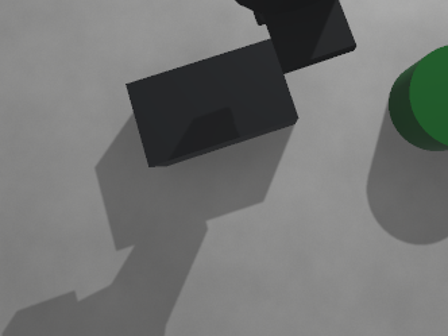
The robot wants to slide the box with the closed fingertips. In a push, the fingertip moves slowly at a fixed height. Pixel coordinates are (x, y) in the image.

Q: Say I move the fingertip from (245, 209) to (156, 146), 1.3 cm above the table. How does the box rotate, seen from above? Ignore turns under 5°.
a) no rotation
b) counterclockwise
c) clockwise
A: c

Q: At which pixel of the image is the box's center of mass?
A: (216, 105)

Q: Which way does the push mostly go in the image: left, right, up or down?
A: left
